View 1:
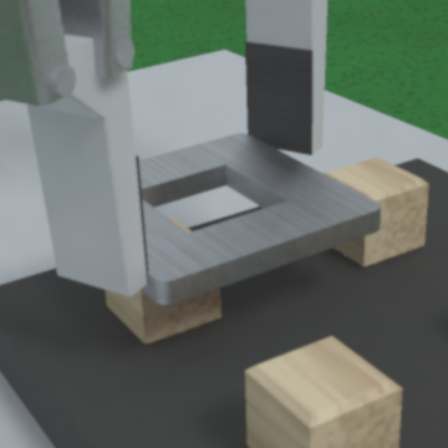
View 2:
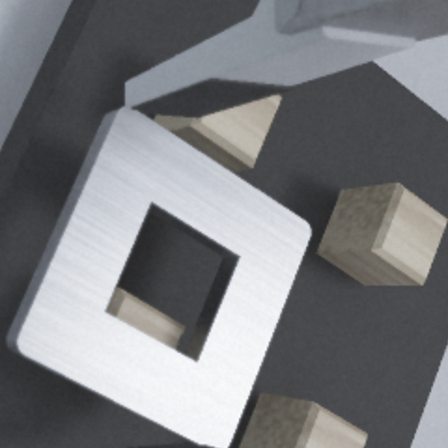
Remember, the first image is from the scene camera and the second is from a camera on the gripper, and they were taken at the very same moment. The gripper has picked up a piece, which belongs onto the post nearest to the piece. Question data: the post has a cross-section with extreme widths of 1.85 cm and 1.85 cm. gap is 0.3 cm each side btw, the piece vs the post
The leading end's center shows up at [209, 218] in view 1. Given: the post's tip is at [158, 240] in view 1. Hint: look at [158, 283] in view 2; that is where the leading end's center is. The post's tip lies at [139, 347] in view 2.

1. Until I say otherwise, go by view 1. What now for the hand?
Shift the piece 11 mm left and 8 mm towards the camera. Then guide it straight on.
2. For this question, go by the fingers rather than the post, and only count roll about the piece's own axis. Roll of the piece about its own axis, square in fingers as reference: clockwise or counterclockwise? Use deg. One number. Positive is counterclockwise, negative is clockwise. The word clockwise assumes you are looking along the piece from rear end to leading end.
-26.2
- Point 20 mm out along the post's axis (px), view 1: [151, 152]
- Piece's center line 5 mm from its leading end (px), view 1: [208, 197]
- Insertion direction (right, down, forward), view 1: [0.04, 0.88, 0.47]
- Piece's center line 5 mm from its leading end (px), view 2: [173, 283]
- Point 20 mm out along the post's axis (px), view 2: [203, 356]
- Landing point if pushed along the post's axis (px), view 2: [157, 283]
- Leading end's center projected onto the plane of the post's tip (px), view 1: [209, 219]
